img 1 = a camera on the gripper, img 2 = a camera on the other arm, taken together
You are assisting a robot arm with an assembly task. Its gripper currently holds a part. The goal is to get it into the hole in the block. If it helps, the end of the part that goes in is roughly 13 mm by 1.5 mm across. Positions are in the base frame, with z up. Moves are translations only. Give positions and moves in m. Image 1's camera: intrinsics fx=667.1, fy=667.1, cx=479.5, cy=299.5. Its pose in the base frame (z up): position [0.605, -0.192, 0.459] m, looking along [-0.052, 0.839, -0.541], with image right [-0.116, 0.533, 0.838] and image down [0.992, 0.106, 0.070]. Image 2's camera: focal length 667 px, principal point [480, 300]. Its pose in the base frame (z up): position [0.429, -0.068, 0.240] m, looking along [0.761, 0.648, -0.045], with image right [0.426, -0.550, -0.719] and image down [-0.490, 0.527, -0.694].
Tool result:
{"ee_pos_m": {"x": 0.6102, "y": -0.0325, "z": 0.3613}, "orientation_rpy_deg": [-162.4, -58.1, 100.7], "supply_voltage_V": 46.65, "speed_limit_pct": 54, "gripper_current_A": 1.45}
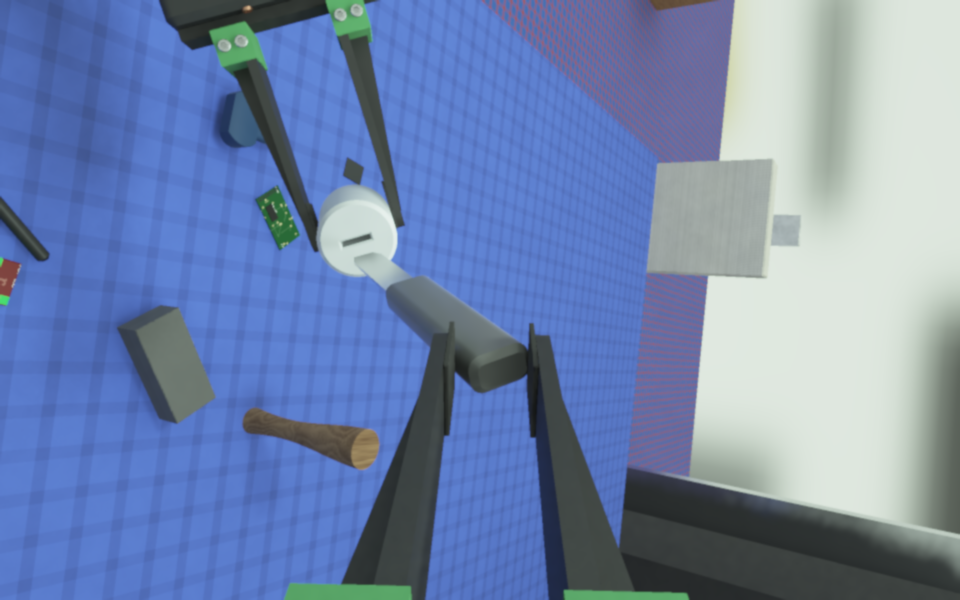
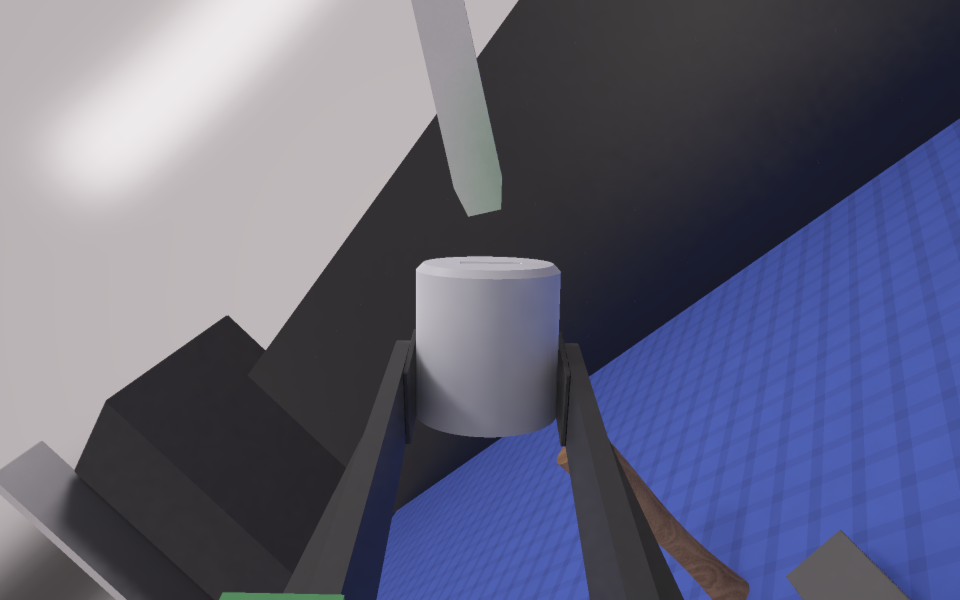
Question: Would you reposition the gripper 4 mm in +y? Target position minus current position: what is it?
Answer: {"x": 0.0000, "y": 0.0040, "z": 0.0000}
